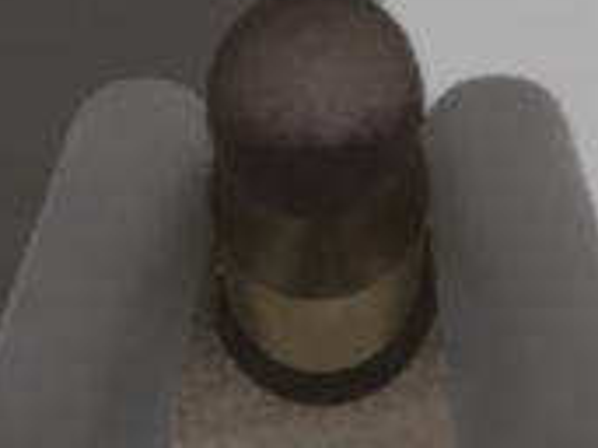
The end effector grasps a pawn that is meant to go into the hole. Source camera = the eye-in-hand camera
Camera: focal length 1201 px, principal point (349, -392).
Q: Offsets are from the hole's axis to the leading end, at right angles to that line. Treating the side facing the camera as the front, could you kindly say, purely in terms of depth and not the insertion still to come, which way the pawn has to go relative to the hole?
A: Toward the back
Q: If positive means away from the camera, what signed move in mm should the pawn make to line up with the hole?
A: +1.0 mm
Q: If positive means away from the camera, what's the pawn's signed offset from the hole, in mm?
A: -1.0 mm
